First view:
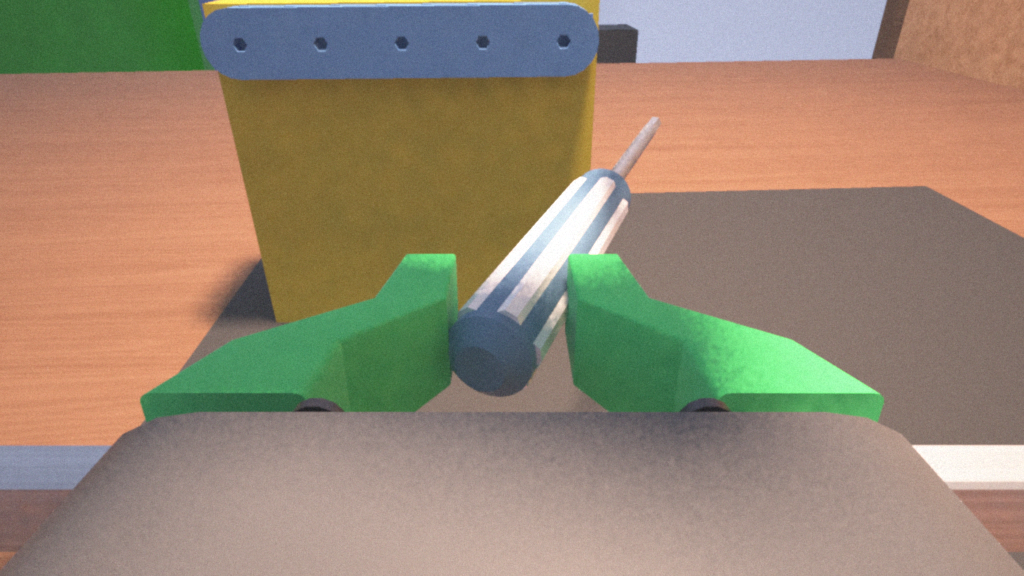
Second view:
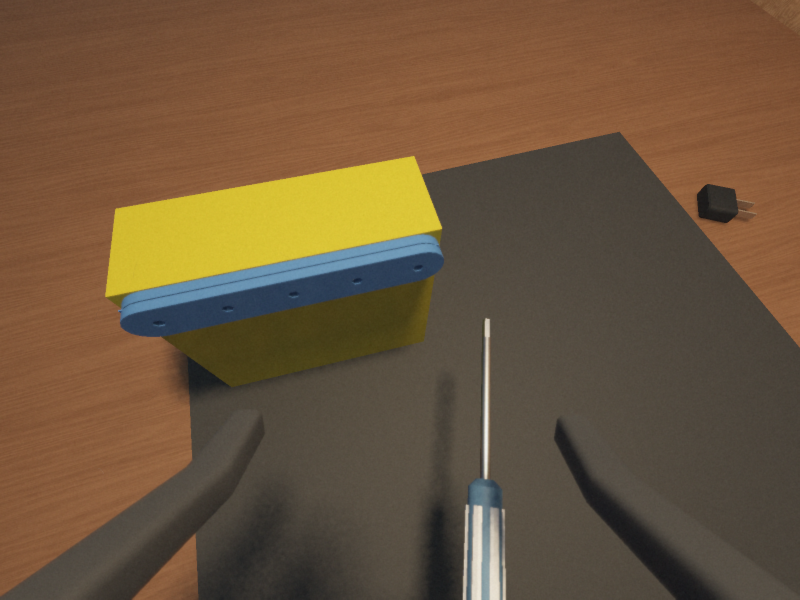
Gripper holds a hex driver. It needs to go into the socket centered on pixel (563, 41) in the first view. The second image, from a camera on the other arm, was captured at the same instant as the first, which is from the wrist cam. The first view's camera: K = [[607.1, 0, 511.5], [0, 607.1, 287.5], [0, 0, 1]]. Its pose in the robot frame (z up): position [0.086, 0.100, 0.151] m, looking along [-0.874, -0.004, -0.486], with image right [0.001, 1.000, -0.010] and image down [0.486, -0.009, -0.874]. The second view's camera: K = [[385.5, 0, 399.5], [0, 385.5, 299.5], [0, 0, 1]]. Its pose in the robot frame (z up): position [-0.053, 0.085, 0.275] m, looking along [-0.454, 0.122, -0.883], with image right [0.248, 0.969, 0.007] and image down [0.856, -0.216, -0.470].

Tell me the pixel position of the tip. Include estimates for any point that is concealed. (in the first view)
(655, 122)

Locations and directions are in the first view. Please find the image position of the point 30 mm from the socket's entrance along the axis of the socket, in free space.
(571, 54)

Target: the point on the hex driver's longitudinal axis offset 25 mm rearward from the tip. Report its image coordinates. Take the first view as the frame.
(641, 141)

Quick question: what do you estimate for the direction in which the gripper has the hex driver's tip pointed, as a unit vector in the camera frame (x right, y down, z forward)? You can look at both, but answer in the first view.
[0.36, -0.45, 0.82]

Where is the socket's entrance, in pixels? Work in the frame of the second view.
(418, 268)

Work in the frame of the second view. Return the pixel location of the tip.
(486, 319)

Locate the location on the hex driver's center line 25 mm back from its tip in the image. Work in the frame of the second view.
(486, 367)

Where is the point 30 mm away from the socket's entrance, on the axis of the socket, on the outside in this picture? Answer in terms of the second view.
(437, 325)

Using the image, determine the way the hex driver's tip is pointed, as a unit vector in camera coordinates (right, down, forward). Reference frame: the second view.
[0.11, -0.87, 0.47]

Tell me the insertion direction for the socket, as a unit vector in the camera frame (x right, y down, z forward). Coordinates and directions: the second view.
[-0.25, -0.86, 0.45]

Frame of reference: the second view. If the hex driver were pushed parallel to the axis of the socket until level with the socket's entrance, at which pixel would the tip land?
(470, 280)

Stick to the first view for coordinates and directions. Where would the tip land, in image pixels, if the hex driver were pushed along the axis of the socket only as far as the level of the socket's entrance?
(641, 106)

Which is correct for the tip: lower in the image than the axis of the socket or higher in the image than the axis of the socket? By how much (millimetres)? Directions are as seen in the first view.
23 mm lower

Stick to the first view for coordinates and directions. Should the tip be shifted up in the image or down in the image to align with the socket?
Up

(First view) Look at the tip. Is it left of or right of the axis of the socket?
Right

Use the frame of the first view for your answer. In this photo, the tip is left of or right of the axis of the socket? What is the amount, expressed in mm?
30 mm right

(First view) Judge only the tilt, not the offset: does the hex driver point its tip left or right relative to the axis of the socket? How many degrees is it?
21° right
